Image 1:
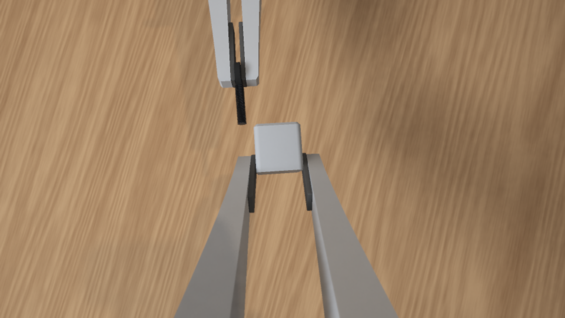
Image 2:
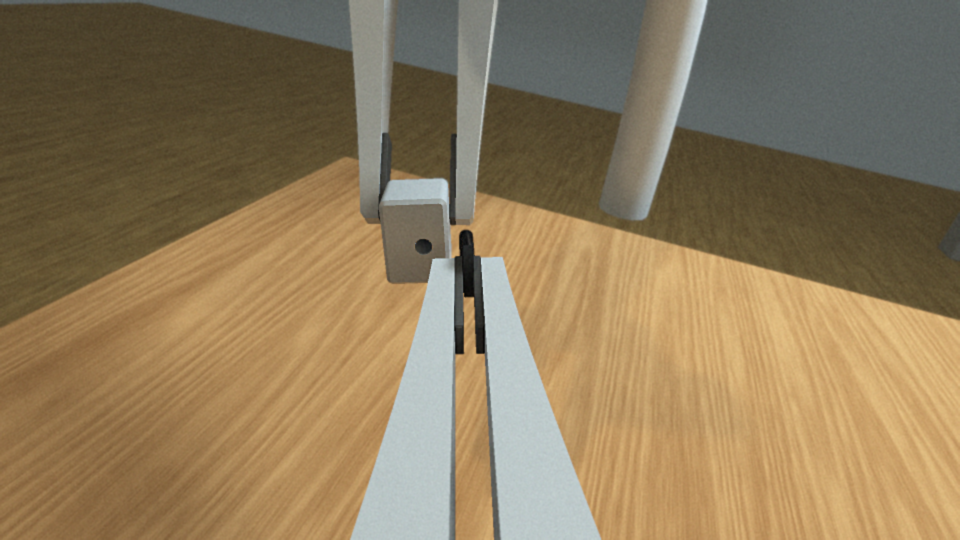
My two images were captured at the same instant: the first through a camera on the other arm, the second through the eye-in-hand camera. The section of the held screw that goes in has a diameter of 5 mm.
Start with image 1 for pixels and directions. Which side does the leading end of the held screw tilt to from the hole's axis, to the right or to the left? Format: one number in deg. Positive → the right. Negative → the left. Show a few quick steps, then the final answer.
Leading end at [242, 124]
30 mm back along its center line: [238, 69]
If it were straight, that would be at [238, 68]
The difference has a component of 0.8 px to the left
At about 1.88 px/mm, that's 0.8 / 1.88 = 0.4 mm
Its tail end leans asin(0.4 / 30) = 1° that way, so its leading end points to the right
=> 1
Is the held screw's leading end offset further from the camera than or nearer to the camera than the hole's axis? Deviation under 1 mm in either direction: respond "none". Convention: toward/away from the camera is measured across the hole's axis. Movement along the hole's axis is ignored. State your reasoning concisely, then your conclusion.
Image 1: leading end at [242, 124], hole at [271, 128]
Image 2: leading end at [466, 235], hole at [423, 246]
Let g be the gap along the axis, d the offset away from image 1's camera, and s the offset to the right in image 1
s ≈ -15.3 mm
In image 1 it looks 3.4 mm out along the axis: 0.98 g - 0.17 d - 0.01 s = 3.4
In image 2 it looks -6.0 mm out along the axis: 0.41 g + 0.89 d + 0.2 s = -6.0
Solving: g = 2.5 mm, d = -4.5 mm
=> nearer
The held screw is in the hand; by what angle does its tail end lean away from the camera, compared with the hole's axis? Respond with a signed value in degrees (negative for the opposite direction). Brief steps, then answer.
Leading end at [242, 124]
30 mm back along its center line: [238, 69]
If it were straight, that would be at [238, 68]
The difference has a component of 0.5 px further from the camera
At about 0.67 px/mm, that's 0.5 / 0.67 = 0.7 mm
Its tail end leans asin(0.7 / 30) = 1° that way, so its leading end points nearer to the camera
=> 1
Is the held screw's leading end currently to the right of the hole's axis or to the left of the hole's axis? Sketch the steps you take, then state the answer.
Leading end at [242, 124], hole at [271, 128]
Gap along the axis ≈ 2.5 mm
Pushed straight in, it lands at [242, 128]
Its miss has a component of 28.7 px to the left
Scale that way ≈ 1.88 px/mm
Offset = 28.7 / 1.88 = 15.3 mm
=> left
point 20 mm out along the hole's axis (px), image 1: [268, 92]
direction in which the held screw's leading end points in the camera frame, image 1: [0.08, 0.99, -0.11]
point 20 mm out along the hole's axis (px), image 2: [419, 272]
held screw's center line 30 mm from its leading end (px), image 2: [468, 276]
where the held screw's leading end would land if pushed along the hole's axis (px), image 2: [465, 232]
